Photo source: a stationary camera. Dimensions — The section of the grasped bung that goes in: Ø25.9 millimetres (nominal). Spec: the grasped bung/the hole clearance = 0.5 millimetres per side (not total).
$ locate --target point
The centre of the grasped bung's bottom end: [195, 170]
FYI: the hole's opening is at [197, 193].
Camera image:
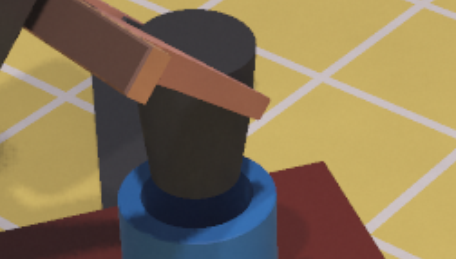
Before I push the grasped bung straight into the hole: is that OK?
Not yet. Tilt the grasped bung's top 2 degrees away from the camera, pivoting on its lower end. Then slide it straight in.
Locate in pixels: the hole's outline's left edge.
[140, 196]
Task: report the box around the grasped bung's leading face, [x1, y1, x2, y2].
[150, 142, 240, 198]
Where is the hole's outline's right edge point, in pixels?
[253, 190]
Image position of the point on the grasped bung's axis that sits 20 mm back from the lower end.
[195, 102]
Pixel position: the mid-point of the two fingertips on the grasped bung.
[217, 80]
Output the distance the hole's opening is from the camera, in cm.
41.0 cm
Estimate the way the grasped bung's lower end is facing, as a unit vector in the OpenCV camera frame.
[-0.04, 0.78, 0.62]
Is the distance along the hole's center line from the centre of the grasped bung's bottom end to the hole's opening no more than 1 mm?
No
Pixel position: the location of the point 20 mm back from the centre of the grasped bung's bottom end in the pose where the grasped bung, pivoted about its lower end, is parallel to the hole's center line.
[191, 100]
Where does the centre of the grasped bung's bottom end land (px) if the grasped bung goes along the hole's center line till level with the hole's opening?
[196, 193]
